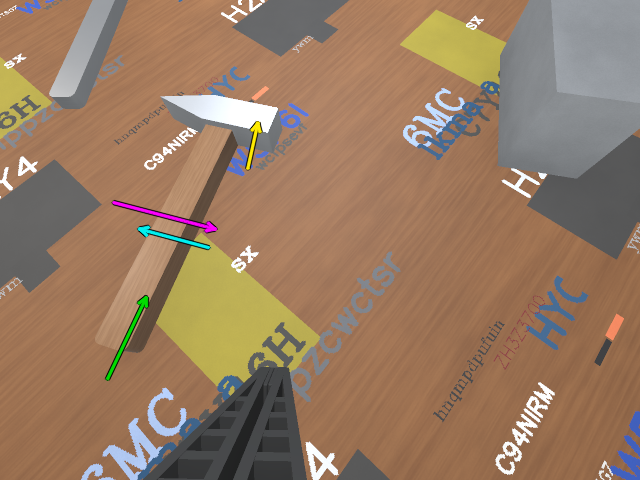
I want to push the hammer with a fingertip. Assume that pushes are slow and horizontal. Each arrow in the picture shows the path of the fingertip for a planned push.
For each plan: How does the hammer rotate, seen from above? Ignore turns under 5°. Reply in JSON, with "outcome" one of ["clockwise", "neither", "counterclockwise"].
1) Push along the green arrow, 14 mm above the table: {"outcome": "neither"}
